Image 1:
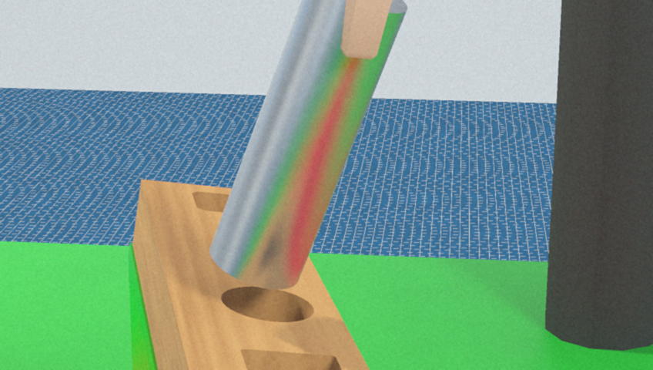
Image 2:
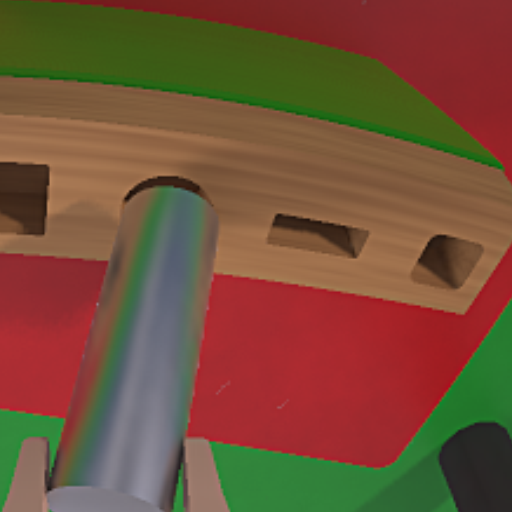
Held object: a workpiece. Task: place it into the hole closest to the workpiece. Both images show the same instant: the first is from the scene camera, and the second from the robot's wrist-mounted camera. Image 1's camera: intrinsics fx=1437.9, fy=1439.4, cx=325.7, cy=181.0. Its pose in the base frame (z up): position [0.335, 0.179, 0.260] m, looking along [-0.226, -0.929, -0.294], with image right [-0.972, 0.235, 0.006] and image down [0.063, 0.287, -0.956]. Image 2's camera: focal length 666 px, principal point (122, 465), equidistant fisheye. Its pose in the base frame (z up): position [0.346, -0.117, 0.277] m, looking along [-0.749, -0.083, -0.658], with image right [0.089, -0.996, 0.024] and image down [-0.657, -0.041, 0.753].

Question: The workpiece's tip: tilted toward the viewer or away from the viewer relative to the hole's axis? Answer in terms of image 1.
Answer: Away
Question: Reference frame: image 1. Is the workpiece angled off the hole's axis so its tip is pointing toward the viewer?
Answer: No
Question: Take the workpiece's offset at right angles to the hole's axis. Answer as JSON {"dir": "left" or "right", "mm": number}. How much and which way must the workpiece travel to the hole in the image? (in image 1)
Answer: {"dir": "right", "mm": 4.6}
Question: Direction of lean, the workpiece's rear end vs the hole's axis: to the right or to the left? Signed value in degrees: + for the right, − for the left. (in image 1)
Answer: 11
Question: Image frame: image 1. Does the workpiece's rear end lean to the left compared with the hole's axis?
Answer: No
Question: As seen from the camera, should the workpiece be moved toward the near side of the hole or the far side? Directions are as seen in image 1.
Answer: far
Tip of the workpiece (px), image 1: (254, 262)
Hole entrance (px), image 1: (267, 303)
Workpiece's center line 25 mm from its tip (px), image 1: (289, 172)
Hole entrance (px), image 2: (166, 213)
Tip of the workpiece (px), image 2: (171, 223)
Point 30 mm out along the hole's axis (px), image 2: (173, 296)
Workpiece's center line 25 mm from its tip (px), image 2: (152, 305)
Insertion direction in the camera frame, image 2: [0.00, -0.85, 0.53]
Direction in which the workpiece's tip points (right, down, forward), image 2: [0.19, -0.89, 0.41]
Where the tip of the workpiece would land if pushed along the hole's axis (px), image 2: (168, 198)
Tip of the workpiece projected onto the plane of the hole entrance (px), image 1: (248, 302)
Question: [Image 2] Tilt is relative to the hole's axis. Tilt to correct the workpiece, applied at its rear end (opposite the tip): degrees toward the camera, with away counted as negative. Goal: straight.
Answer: 6°
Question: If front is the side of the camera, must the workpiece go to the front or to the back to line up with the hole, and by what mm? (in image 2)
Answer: To the back, 4.7 mm.
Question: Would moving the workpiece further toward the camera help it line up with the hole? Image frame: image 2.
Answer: No
